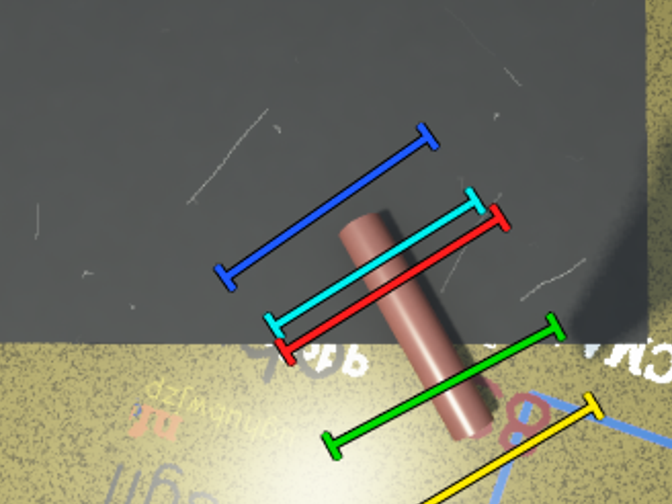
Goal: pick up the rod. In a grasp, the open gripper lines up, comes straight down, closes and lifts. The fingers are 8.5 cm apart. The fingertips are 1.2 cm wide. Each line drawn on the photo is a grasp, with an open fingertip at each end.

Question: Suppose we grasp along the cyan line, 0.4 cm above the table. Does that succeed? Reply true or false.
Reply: true
